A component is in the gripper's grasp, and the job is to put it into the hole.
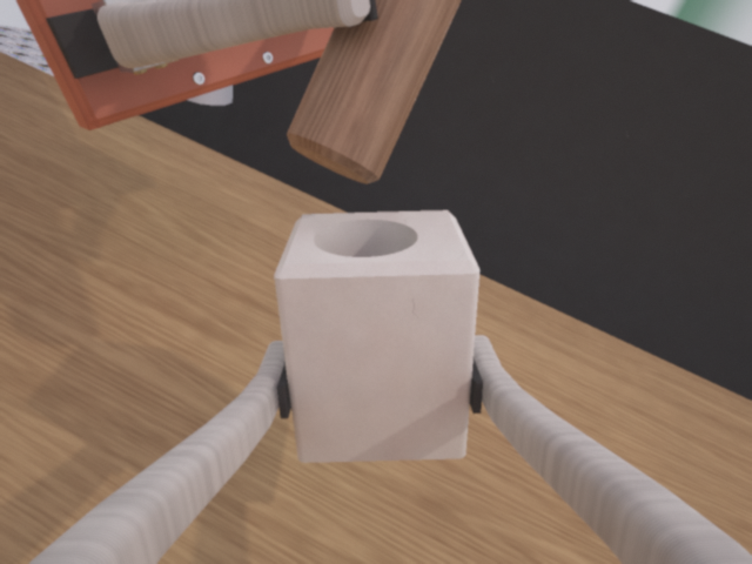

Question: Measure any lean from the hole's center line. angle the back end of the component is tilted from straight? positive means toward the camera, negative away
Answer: -21°
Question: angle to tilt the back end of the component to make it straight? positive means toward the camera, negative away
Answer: +21°
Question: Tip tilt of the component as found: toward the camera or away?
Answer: As found, the tip is tilted 21° toward the camera.
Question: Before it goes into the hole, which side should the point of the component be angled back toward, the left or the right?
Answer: It should be angled back toward the right.
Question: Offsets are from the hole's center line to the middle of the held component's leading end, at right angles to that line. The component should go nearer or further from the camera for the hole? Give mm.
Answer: Nearer, 12.1 mm.
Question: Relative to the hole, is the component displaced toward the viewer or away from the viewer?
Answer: Away from the viewer
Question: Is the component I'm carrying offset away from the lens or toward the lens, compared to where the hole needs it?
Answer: It's offset away from the lens.
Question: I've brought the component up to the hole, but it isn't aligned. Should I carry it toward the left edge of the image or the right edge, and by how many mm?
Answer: The right edge, 8.0 mm
